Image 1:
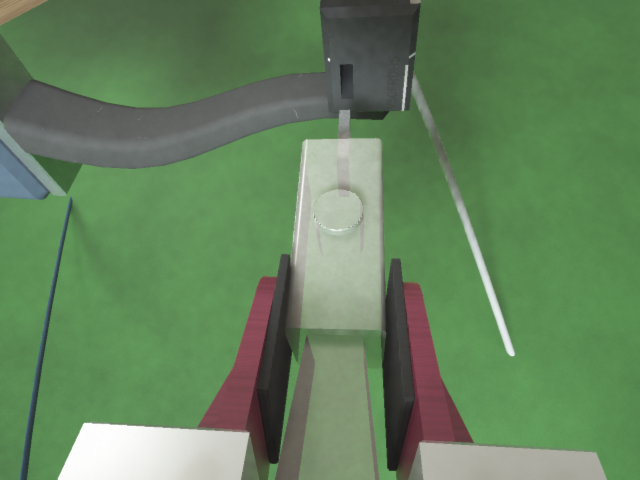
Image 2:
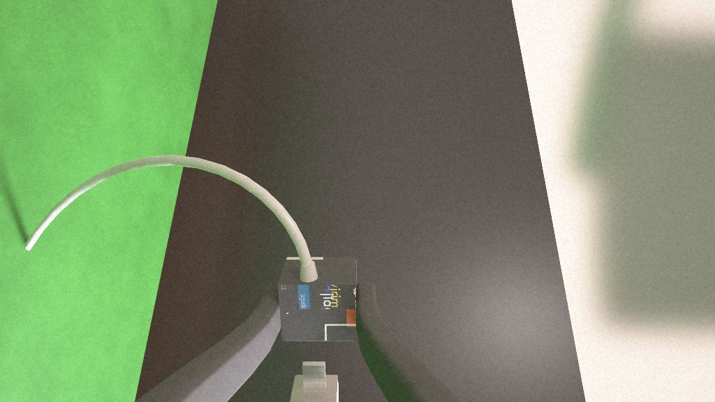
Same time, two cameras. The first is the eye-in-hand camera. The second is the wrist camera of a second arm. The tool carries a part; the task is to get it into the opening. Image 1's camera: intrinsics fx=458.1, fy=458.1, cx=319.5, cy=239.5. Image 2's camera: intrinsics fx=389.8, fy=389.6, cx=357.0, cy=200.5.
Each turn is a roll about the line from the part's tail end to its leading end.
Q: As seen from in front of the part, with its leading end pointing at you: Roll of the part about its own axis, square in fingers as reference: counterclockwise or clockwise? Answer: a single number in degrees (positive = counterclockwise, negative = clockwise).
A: -4
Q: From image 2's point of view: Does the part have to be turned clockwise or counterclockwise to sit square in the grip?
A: Counterclockwise
